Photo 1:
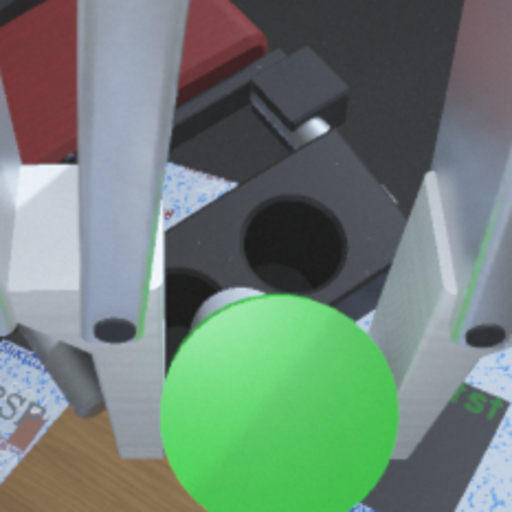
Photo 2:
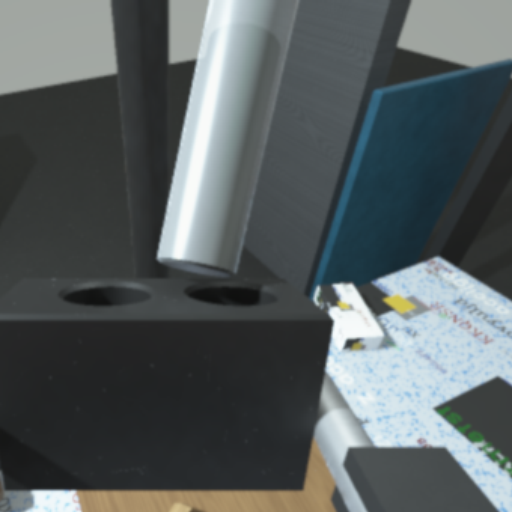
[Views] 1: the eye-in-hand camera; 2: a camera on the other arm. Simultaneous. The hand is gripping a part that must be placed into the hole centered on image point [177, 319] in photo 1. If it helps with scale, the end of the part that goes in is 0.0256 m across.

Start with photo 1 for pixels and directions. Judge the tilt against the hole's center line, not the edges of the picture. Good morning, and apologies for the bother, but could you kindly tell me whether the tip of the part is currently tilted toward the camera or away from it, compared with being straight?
Away

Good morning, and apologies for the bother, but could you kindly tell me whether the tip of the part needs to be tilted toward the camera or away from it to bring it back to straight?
Toward

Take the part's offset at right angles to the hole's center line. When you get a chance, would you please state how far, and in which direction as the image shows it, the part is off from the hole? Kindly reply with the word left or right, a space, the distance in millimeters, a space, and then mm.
right 16.5 mm

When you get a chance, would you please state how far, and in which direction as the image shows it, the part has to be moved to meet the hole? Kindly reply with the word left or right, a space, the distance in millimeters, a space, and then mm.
left 16.5 mm

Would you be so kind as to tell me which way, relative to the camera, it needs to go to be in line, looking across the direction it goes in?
Away from the camera
